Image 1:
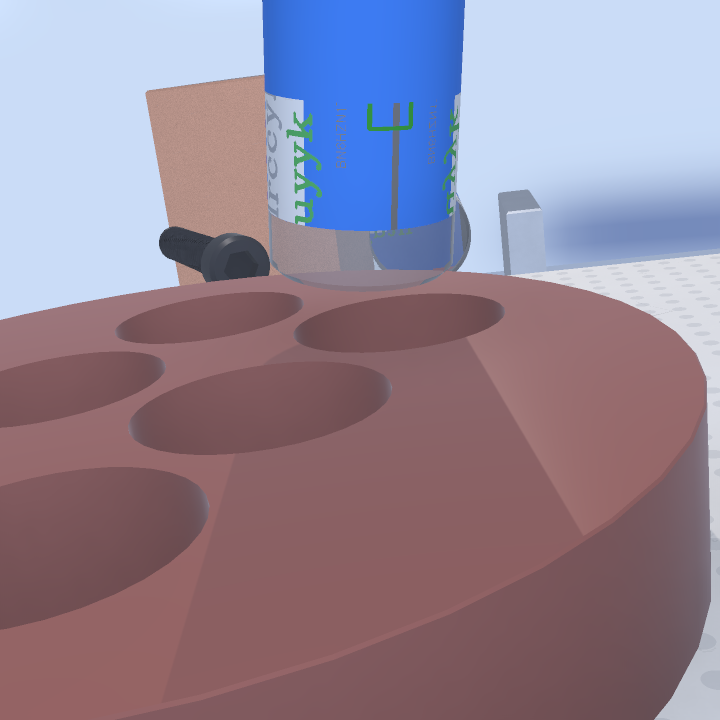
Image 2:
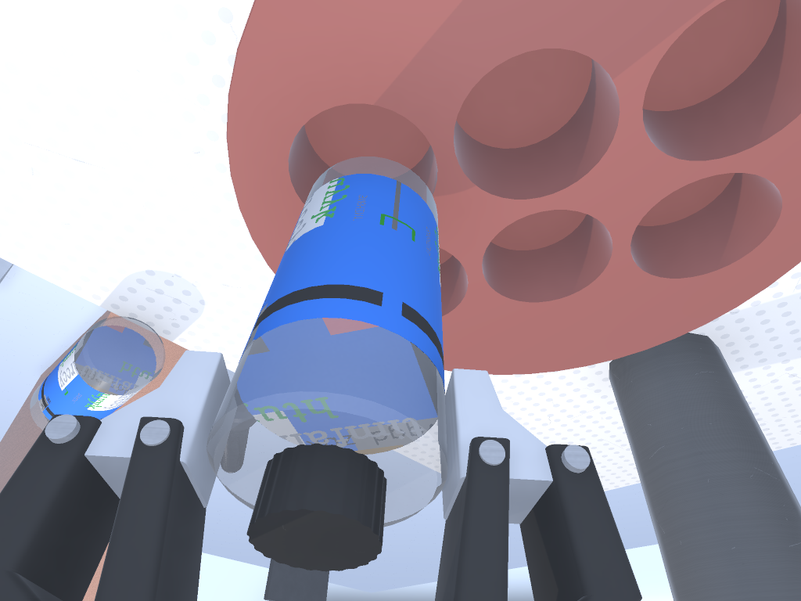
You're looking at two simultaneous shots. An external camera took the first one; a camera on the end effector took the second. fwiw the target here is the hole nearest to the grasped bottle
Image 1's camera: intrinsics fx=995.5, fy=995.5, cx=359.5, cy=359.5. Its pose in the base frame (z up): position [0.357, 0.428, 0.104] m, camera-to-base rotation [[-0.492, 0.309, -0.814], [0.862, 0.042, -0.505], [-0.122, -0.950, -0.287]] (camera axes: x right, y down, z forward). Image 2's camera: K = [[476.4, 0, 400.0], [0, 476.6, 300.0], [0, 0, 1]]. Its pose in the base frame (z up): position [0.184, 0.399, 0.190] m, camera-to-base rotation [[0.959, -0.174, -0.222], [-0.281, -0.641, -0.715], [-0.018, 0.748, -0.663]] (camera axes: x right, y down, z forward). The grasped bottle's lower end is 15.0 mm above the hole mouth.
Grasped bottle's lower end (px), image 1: (361, 265)
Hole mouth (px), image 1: (398, 320)
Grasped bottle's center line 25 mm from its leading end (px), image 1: (362, 167)
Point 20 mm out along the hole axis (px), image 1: (389, 244)
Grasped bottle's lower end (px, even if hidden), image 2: (372, 217)
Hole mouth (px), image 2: (363, 175)
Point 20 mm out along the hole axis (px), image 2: (359, 209)
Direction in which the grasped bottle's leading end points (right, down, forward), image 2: [0.04, -0.63, 0.78]
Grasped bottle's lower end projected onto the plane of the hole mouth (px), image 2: (374, 192)
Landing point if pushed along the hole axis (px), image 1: (368, 321)
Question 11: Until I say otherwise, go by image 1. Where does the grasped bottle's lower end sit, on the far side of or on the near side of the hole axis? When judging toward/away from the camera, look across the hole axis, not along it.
Far side
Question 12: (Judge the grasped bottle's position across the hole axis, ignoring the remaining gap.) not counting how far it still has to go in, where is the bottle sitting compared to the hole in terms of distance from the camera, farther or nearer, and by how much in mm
farther, 2.6 mm
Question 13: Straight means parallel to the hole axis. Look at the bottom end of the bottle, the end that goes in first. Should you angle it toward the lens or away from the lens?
toward
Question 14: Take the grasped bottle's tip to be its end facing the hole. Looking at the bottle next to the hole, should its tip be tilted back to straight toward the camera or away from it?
Its tip should be tilted back toward the camera.
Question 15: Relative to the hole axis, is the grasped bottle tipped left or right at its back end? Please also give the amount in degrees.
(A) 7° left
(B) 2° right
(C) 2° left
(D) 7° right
D
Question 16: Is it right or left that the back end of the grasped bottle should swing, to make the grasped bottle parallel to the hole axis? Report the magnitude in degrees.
7° left
